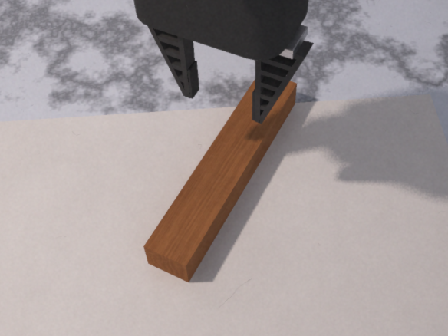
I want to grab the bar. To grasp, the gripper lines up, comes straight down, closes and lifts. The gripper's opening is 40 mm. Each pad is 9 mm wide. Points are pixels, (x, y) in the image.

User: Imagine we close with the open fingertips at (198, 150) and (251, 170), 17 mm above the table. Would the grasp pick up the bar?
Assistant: Yes.
